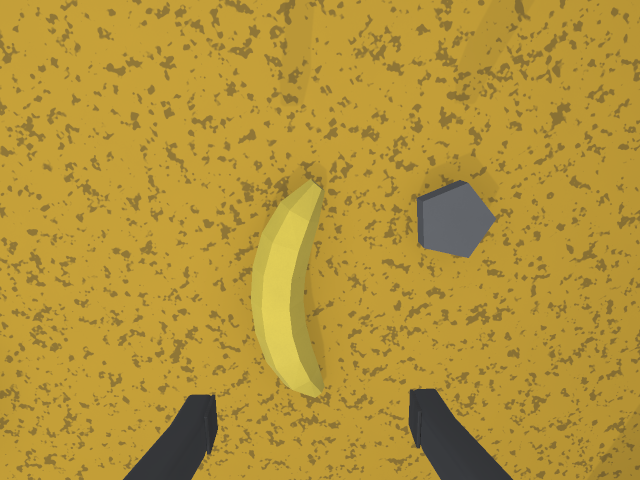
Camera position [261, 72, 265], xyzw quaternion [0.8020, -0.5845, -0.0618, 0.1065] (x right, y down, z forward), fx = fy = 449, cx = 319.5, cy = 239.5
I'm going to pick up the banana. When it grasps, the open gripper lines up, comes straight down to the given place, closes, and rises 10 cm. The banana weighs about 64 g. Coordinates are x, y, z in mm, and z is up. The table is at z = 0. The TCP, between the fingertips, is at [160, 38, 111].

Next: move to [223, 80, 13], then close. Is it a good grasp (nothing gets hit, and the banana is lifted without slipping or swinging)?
No

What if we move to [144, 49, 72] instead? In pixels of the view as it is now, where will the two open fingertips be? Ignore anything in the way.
[202, 383] and [358, 379]

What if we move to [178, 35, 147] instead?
[217, 436] and [464, 430]
